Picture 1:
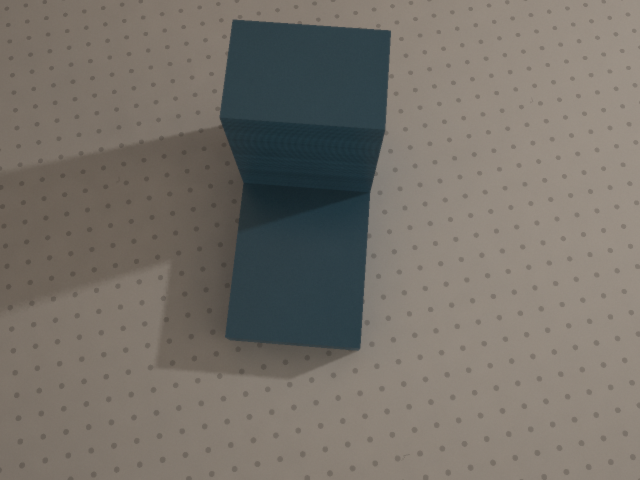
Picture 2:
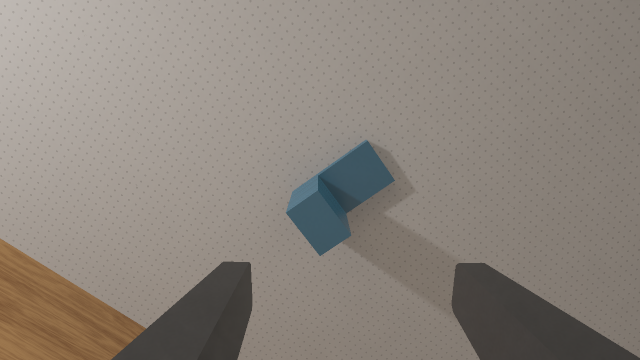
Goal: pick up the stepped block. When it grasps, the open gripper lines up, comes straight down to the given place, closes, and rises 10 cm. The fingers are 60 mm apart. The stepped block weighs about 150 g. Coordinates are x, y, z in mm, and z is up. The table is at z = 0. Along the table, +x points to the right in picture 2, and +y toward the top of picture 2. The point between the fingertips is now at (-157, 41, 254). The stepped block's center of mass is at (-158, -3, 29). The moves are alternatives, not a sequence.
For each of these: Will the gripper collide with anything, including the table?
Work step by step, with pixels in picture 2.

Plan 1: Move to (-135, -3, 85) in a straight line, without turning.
Path of the gripper's tip: (352, 284) to (357, 221)
Height above the table: 254 mm to 85 mm
Nothing is in the way.
Answer: No.

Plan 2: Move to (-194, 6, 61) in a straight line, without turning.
Path of the gripper's tip: (352, 284) to (290, 202)
Height above the table: 254 mm to 61 mm
After 189 mm, a finger hits the stepped block at (331, 208).
Answer: Yes.

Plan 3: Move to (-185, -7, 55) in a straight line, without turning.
Path of the gripper's tip: (352, 284) to (299, 215)
Height above the table: 254 mm to 55 mm
After 190 mm, a finger hits the stepped block at (341, 221).
Answer: Yes.

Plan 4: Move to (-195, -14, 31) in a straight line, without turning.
Path of the gripper's tip: (352, 284) to (291, 213)
Height above the table: 254 mm to 31 mm
After 191 mm, a finger hits the stepped block at (335, 214).
Answer: Yes.
